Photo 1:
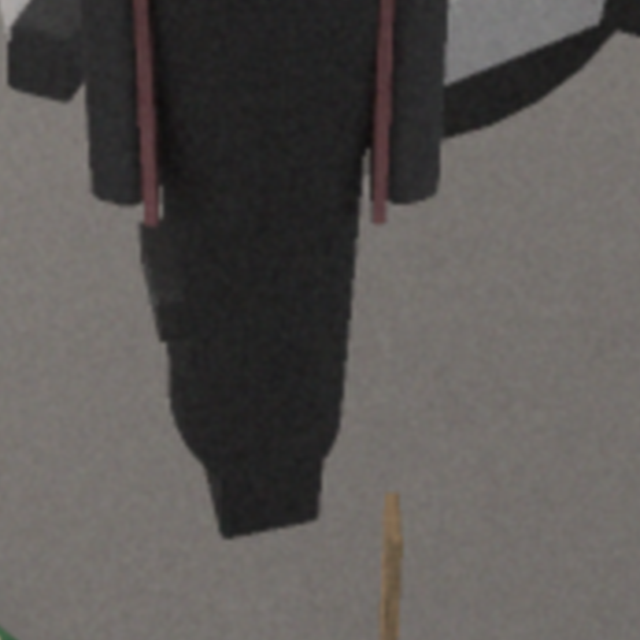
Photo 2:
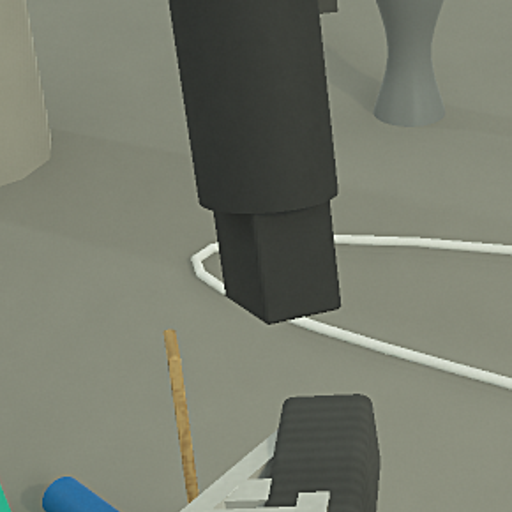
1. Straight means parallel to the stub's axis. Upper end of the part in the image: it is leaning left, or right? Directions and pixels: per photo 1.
right

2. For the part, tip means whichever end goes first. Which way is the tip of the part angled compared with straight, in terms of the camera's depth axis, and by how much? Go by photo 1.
Away from the camera, 16°

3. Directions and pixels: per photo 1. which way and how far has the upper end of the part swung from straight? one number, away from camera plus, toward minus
-16°

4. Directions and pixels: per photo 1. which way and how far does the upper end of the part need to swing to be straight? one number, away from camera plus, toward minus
+16°

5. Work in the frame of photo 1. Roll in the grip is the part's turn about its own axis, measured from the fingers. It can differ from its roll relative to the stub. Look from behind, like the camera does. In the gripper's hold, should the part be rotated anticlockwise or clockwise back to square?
It should be rotated clockwise by 13 degrees.

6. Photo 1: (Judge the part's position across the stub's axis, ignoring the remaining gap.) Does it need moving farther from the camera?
No.

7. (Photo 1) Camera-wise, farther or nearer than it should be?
Farther

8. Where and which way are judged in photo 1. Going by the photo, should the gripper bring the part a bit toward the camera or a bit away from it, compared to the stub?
A bit toward the camera, 1.6 mm.

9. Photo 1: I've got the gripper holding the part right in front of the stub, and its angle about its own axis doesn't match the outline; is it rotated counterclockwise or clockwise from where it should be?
It's rotated 13° counterclockwise from where it should be.

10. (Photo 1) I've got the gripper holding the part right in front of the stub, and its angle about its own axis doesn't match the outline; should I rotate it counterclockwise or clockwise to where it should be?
Rotate it 13° clockwise.

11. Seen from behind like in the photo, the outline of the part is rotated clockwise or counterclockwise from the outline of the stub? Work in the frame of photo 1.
counterclockwise

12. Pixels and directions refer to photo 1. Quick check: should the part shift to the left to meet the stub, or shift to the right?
It should shift to the right.
